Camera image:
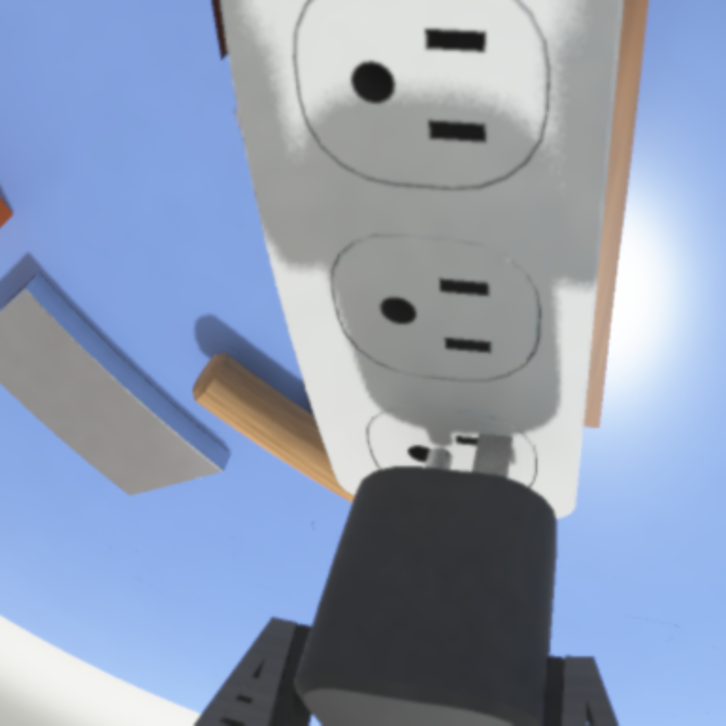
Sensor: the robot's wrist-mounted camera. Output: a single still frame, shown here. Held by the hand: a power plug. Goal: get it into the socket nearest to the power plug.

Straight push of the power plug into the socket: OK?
No. Tilt the power plug's rear end 6 degrees away from the viewer, pivoting on its leading end. Move the power plug 3.8 mm to the left and 4.4 mm away from the viewer. Then guide it straight in.
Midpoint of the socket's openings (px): [451, 457]
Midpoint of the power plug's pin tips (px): [471, 456]
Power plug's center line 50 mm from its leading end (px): [424, 695]
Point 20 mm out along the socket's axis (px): [435, 545]
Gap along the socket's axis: 1.8 mm
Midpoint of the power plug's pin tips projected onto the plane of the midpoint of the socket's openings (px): [472, 449]
